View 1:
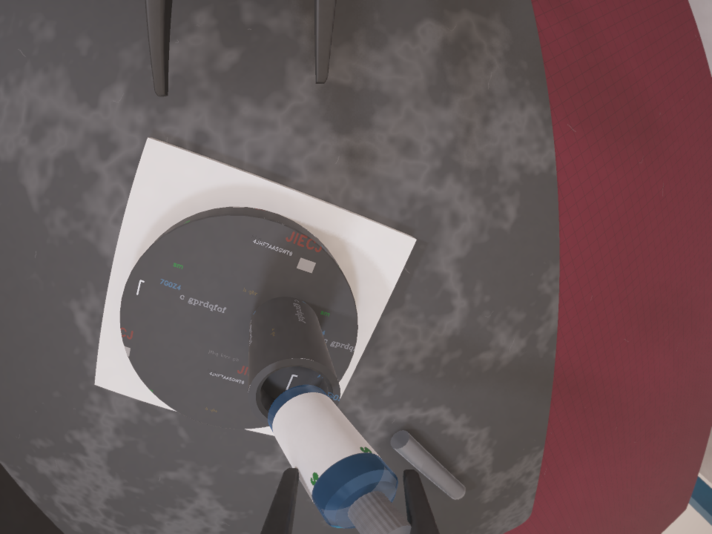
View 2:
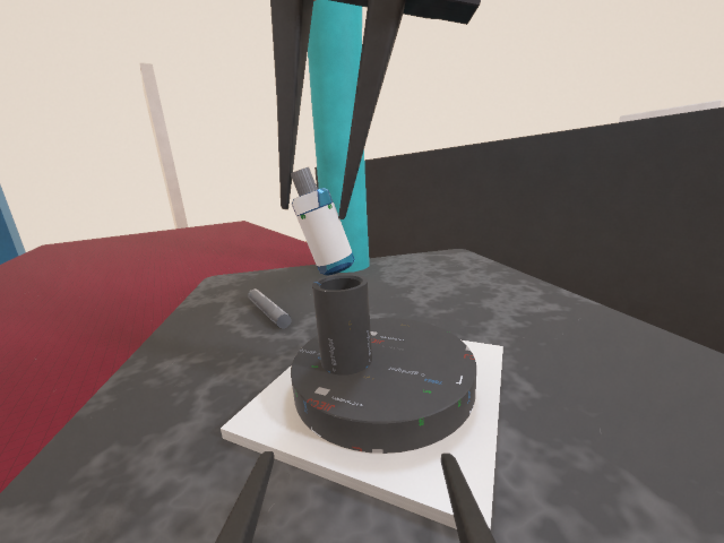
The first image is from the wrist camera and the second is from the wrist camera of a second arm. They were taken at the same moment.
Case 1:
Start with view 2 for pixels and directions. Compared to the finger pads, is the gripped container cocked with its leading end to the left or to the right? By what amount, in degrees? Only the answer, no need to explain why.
29° right
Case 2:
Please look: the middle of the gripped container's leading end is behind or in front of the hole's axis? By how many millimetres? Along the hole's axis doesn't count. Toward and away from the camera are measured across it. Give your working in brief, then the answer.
View 2: leading end at [338, 268], hole at [339, 282]
View 1: leading end at [296, 408], hole at [294, 397]
Let g be the gap along the axis, d the offset away from view 2's camera, and s the offset to the right in view 2
s ≈ -0.2 mm
In view 2 it looks 7.5 mm out along the axis: 0.95 g + 0.31 d = 7.5
In view 1 it looks 3.7 mm out along the axis: 0.61 g + 0.79 d + 0.05 s = 3.7
Solving: g = 8.5 mm, d = -1.9 mm
Answer: 1.9 mm in front
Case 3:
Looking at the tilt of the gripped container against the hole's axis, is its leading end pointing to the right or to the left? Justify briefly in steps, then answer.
Leading end at [338, 268]
50 mm back along its center line: [303, 180]
If it were straight, that would be at [330, 175]
The difference has a component of 27.0 px to the left
At about 1.96 px/mm, that's 27.0 / 1.96 = 13.8 mm
Its rear end leans asin(13.8 / 50) = 16° that way, so its leading end points to the right
Answer: Right
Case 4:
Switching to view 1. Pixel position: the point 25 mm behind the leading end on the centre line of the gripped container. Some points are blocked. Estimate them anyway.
[331, 459]
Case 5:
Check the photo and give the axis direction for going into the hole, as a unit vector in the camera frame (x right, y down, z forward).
[-0.23, -0.32, 0.92]
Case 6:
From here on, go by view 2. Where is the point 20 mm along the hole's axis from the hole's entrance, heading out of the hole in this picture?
[336, 247]
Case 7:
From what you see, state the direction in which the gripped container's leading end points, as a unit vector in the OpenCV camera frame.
[0.34, 0.90, 0.27]
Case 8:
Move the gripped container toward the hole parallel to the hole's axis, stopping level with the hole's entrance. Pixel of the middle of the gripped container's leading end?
[339, 283]
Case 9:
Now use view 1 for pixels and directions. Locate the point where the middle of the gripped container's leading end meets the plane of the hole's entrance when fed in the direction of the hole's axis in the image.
[294, 393]
